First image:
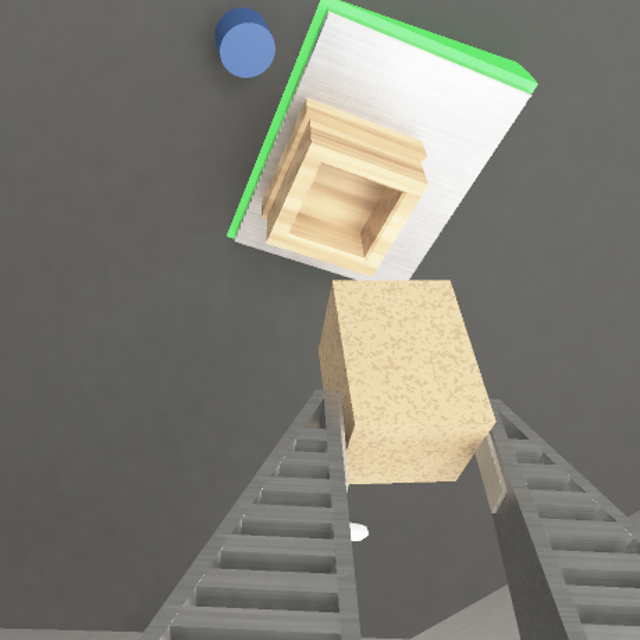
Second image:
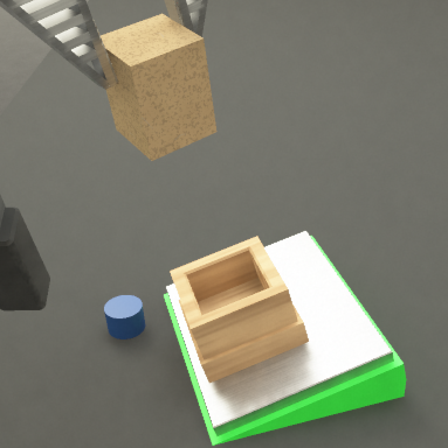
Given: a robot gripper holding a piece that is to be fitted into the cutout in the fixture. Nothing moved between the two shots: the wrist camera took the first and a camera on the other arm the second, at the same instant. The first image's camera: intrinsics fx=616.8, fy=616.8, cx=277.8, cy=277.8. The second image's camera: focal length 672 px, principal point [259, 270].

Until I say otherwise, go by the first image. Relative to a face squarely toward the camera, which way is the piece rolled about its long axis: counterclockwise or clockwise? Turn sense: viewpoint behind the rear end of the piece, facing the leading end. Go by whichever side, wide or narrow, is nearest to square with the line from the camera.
Clockwise

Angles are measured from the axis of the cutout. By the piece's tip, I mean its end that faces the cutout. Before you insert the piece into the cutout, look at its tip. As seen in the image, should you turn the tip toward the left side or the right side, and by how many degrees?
The right side, 2 degrees

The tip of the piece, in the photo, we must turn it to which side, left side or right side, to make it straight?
right

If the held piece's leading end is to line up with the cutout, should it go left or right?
Left

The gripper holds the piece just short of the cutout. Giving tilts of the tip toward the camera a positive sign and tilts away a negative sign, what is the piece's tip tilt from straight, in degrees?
+11°

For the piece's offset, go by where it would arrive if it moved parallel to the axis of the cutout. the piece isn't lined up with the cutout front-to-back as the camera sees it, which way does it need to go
back, away from the camera

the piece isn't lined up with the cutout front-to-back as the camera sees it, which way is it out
forward, toward the camera

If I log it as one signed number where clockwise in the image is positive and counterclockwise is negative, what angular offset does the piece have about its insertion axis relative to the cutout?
-17°
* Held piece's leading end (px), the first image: [380, 317]
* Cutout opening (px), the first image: [344, 215]
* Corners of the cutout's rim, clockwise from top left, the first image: [321, 165], [403, 193], [364, 259], [288, 235]
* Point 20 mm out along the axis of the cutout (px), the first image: [348, 248]
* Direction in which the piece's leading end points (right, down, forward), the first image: [-0.06, -0.75, 0.66]
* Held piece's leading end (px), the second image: [166, 130]
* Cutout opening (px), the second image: [226, 279]
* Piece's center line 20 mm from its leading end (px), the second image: [156, 83]
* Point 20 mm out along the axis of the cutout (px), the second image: [212, 243]
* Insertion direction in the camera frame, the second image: [0.24, 0.75, 0.61]
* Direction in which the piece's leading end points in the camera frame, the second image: [0.08, 0.71, 0.70]
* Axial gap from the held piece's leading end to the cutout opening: 67.9 mm
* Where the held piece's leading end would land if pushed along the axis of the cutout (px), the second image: [215, 263]
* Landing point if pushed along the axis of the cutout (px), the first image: [358, 182]

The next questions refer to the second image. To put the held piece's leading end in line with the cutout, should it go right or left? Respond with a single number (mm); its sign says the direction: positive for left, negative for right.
-1.8
